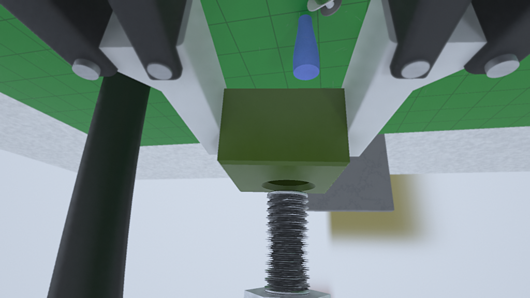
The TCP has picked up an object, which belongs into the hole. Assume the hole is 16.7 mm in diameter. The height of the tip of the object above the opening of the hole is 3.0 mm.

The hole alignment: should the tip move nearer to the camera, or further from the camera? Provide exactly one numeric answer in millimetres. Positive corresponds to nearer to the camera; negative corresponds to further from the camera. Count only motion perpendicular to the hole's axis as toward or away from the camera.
0.0

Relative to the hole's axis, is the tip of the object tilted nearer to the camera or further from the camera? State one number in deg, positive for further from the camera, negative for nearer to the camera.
0.7

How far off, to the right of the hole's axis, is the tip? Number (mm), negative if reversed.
-0.3

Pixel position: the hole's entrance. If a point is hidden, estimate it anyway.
[288, 186]

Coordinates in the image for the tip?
[287, 193]

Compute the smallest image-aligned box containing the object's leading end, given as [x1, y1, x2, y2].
[268, 189, 306, 197]

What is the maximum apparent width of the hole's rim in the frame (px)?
44

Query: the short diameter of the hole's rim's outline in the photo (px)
9

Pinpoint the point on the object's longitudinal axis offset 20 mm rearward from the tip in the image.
[287, 250]

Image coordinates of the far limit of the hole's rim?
[288, 190]

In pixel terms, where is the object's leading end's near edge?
[287, 189]

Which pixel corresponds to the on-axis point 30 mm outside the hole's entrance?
[287, 272]

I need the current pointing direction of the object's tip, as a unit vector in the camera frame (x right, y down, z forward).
[0.03, -0.93, 0.35]

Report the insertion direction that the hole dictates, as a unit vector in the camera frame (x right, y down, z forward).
[0.03, -0.94, 0.34]

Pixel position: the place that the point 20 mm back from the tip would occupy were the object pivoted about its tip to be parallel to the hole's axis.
[287, 250]

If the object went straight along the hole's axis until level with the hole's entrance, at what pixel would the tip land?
[287, 186]

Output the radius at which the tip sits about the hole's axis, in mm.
0.3
